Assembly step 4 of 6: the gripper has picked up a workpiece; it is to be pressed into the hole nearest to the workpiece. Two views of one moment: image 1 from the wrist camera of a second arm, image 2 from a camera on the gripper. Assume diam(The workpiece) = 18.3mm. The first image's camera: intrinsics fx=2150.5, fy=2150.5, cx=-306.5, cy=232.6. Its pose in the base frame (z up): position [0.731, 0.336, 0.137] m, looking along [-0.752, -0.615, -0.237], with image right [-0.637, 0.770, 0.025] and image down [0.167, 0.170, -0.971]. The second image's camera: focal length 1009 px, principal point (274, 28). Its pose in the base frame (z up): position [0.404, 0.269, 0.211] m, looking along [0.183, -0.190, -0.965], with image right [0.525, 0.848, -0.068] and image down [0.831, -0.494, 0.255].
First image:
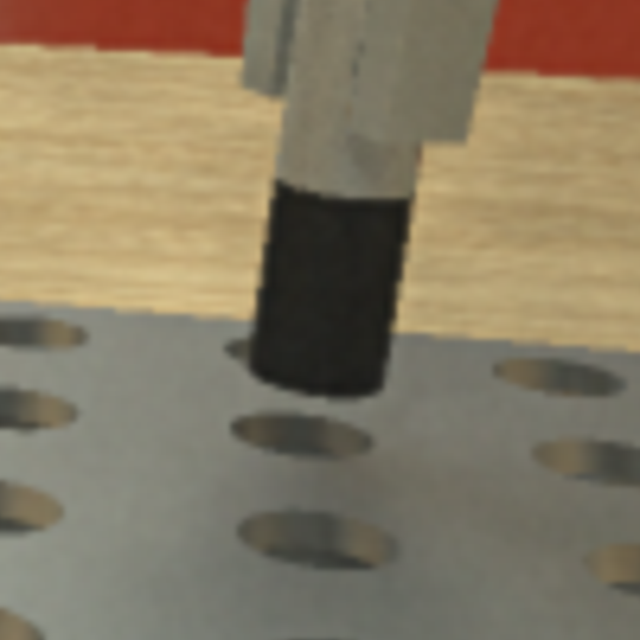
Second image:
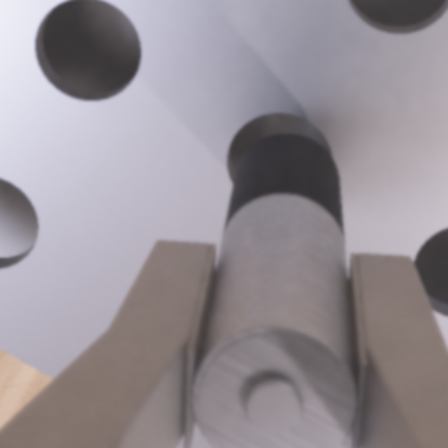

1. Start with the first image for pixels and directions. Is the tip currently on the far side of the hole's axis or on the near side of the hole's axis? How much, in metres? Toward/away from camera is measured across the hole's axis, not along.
0.002 m to the near side

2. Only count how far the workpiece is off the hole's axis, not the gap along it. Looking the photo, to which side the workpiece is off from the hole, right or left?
Right

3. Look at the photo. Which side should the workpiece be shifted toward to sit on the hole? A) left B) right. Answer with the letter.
A

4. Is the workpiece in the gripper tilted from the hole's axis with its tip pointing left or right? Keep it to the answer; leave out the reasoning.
left

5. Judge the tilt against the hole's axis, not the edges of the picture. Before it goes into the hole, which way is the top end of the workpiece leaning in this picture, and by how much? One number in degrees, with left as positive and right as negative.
-3°

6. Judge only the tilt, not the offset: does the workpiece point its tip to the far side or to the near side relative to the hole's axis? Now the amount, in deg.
0 degrees
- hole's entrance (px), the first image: (301, 434)
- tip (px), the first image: (314, 378)
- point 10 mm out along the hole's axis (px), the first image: (307, 365)
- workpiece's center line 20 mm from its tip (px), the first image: (336, 237)
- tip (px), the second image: (287, 183)
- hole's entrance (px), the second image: (279, 163)
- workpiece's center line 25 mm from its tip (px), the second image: (283, 245)
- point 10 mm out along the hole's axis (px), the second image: (276, 185)
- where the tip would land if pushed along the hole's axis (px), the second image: (289, 163)
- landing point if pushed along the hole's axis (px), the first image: (308, 439)

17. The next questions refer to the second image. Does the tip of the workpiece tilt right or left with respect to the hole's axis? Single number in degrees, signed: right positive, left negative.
-2

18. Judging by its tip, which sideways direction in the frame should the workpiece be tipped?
Right
